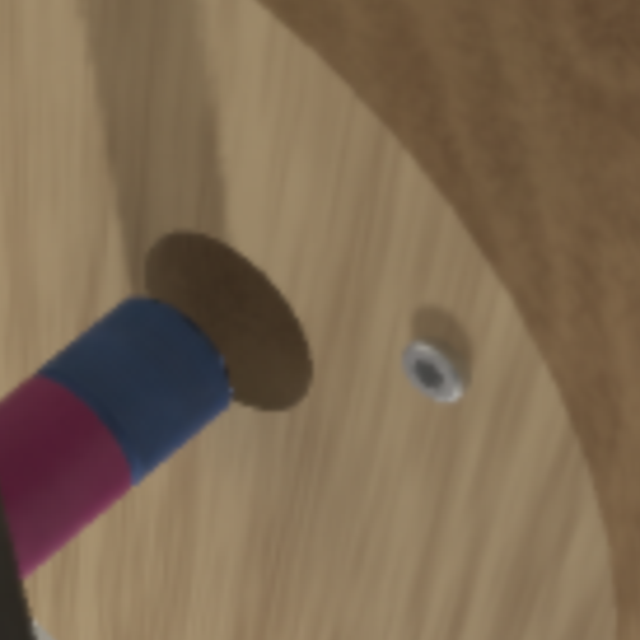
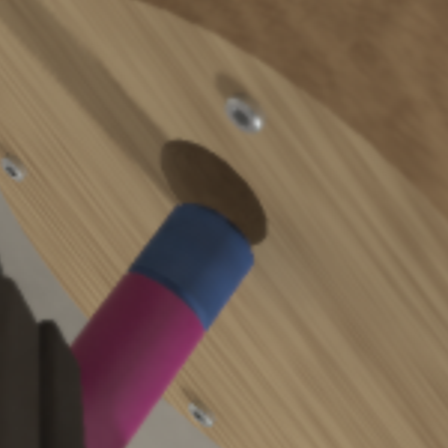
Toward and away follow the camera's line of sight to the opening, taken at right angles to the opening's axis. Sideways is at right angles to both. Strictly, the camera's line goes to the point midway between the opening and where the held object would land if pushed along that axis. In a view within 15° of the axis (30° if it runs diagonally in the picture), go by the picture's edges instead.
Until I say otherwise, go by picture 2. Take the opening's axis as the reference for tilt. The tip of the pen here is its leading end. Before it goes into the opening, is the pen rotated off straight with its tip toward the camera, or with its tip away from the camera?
It's rotated with its tip toward the camera.
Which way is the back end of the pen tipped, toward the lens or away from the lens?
Away from the lens
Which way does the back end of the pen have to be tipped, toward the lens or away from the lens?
Toward the lens
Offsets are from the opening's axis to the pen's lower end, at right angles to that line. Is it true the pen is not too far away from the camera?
No
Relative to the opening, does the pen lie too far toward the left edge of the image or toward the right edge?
It lies too far toward the right edge.
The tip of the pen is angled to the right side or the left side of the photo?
It is angled to the left side.
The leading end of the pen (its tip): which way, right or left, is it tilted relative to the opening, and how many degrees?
Left, 6.9°
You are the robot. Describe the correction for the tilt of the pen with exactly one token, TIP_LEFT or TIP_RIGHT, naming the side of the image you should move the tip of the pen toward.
TIP_RIGHT
